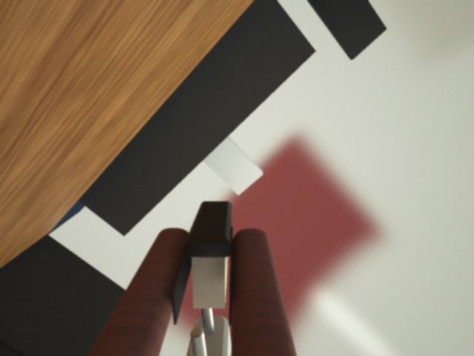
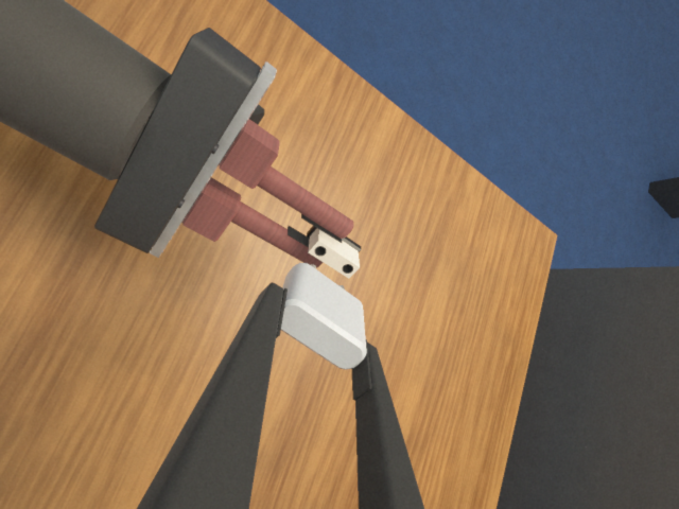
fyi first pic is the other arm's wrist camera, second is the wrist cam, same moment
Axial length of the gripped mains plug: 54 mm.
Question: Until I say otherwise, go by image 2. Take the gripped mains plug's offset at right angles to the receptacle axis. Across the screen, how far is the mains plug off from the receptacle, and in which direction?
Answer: 4.1 mm to the left
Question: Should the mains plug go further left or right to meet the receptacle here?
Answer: right
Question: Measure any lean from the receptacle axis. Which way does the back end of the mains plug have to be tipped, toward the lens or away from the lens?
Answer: Away from the lens
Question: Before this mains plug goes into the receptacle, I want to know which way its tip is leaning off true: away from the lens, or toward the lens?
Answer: Away from the lens
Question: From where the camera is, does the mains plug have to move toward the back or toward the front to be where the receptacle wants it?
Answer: front
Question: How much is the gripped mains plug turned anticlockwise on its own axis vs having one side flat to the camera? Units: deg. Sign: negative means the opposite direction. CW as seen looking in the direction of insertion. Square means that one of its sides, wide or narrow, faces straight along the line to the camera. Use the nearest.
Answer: -33
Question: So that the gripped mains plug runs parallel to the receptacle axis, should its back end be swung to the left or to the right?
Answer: Right
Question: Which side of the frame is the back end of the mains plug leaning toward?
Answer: Left
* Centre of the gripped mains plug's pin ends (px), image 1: (201, 310)
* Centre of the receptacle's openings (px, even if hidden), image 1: (213, 277)
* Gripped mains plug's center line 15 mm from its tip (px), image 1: (205, 348)
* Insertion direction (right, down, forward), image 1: [0.01, -0.98, -0.22]
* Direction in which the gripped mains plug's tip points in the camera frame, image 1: [-0.11, -0.99, -0.09]
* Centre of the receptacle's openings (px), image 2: (334, 260)
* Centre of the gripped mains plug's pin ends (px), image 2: (326, 278)
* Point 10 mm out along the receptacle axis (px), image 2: (334, 270)
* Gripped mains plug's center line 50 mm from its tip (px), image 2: (320, 332)
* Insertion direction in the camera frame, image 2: [-0.01, -0.54, 0.84]
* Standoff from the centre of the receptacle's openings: 13.1 mm
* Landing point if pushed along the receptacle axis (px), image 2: (326, 264)
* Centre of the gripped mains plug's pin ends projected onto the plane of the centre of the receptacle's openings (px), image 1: (200, 279)
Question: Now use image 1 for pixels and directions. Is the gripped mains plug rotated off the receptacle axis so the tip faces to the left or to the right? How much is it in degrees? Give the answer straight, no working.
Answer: Left, 6 deg
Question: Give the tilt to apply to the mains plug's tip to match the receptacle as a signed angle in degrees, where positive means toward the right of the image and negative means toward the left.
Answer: +6°
